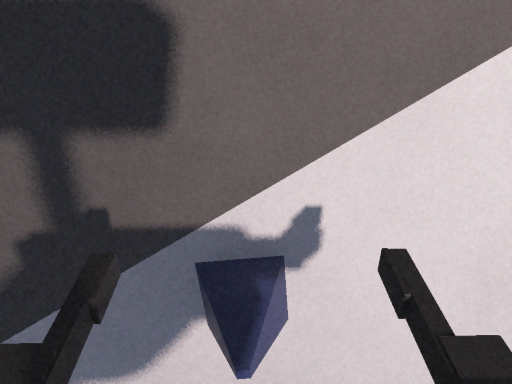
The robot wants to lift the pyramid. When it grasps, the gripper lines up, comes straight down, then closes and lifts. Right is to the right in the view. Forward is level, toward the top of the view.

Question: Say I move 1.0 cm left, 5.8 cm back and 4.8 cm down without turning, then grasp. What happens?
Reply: It's held firmly, and lifts cleanly.

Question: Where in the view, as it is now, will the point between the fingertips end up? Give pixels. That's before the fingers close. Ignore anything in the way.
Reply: [231, 288]

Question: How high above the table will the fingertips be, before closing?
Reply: 1.2 cm
